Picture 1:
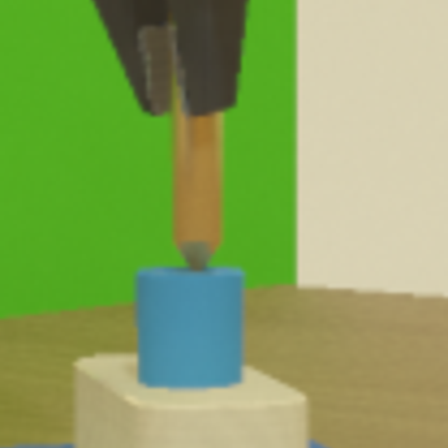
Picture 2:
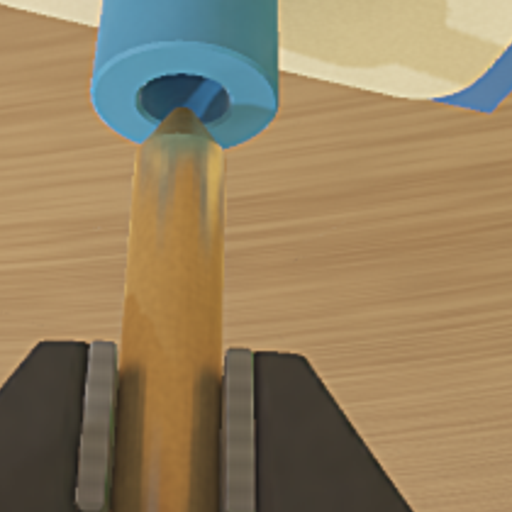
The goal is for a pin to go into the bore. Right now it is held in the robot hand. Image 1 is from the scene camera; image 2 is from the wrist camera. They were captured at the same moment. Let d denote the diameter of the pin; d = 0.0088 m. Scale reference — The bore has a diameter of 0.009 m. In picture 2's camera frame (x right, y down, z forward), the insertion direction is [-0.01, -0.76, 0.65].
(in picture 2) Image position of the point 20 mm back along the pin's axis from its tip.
[173, 297]

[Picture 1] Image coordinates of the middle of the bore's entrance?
[189, 271]

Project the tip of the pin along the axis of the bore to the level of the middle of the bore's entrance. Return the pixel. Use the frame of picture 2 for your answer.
[183, 112]

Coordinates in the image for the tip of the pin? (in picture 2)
[183, 114]

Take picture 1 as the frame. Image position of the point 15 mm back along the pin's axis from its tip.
[196, 183]

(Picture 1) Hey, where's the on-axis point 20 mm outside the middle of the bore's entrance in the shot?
[188, 154]

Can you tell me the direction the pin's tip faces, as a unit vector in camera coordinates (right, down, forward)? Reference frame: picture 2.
[-0.01, -0.76, 0.65]

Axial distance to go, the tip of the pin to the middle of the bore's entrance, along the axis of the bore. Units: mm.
0.1 mm

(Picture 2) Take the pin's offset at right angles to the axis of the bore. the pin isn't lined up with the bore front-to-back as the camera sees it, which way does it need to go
forward, toward the camera

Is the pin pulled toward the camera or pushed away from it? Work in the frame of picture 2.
pushed

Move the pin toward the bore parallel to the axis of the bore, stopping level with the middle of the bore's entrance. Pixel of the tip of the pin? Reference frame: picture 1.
[197, 270]

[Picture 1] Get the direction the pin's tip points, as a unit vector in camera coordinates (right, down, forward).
[0.00, 0.98, 0.20]

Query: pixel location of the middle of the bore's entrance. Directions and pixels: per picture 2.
[184, 103]

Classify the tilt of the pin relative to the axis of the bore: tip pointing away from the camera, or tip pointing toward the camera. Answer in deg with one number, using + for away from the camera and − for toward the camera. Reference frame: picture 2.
0

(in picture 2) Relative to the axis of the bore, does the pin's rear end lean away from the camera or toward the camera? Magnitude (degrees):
0 degrees

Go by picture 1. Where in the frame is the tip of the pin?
[197, 269]

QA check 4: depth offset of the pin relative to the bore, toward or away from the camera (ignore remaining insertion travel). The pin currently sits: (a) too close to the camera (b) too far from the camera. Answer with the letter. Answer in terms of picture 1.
b

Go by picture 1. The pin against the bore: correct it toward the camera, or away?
toward the camera
